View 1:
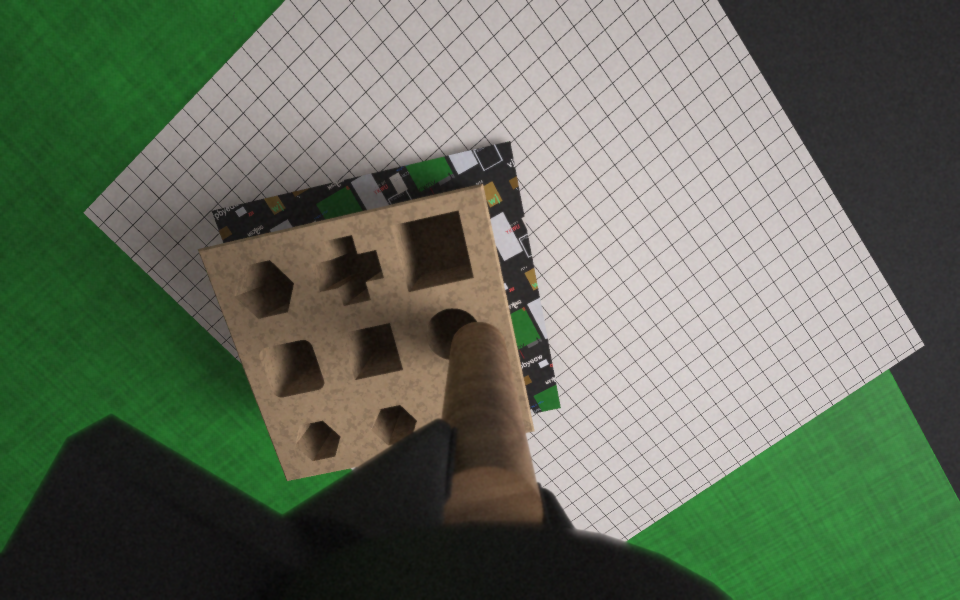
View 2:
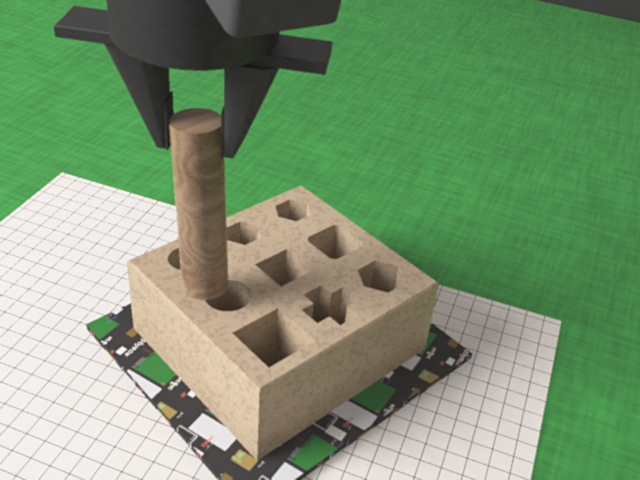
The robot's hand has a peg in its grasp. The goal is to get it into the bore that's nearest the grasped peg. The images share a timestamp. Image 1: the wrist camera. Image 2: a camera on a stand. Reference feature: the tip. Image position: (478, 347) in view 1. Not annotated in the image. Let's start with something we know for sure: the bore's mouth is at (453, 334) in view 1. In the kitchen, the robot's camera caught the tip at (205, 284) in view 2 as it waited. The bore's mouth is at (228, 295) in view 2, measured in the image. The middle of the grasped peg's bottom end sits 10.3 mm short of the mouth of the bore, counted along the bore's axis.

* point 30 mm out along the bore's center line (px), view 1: (449, 356)
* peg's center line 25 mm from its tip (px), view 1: (479, 369)
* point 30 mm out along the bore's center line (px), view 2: (227, 255)
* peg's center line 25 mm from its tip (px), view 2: (203, 250)
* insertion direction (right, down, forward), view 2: [-0.07, 0.78, 0.62]
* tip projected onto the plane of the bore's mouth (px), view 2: (205, 297)
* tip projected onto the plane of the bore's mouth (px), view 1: (478, 340)
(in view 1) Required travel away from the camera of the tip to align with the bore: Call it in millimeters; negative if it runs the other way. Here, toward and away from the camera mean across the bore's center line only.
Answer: -2.4
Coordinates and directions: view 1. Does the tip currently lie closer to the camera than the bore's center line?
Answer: no
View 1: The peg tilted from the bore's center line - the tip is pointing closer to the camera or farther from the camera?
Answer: closer
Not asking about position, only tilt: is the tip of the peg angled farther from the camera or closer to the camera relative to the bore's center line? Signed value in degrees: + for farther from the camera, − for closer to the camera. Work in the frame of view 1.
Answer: -2
